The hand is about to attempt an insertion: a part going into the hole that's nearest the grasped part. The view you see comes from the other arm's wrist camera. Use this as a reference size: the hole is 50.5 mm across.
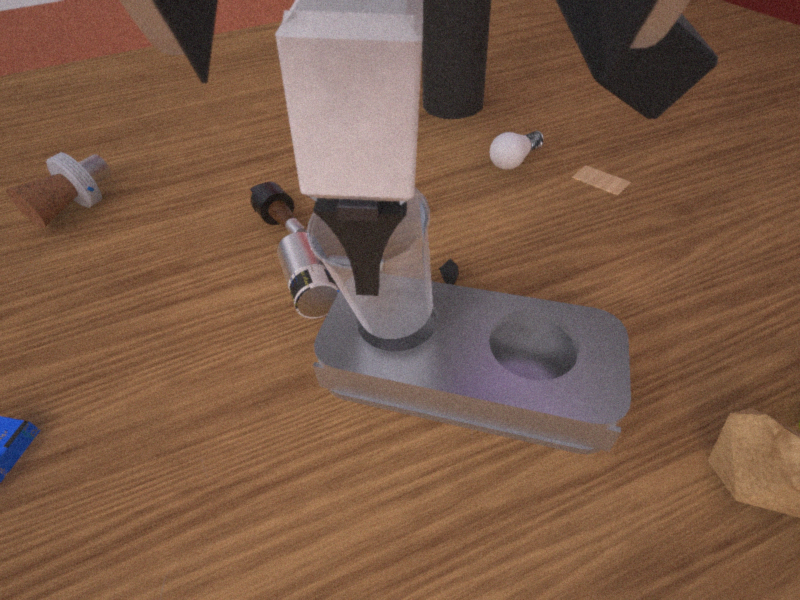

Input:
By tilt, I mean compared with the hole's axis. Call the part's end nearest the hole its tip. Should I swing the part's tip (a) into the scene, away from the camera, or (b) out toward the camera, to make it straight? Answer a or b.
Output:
b
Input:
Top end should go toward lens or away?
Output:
away
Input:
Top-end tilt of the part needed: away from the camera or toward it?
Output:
The top end needs tilting 6° away from the camera.
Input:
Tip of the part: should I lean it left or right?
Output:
Left.
